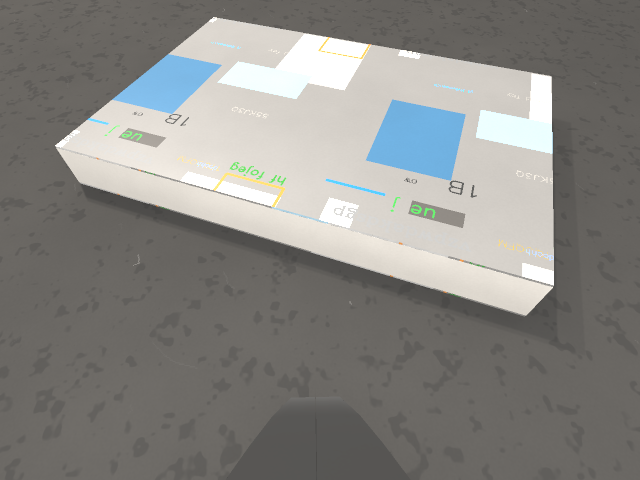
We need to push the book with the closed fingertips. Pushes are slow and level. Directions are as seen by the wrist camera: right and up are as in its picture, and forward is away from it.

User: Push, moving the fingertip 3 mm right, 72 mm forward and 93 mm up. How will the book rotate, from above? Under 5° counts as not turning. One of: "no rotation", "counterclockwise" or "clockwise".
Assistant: no rotation

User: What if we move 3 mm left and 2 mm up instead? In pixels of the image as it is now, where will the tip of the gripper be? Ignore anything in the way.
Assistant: (305, 396)

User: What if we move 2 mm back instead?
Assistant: (315, 405)

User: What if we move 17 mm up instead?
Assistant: (315, 344)
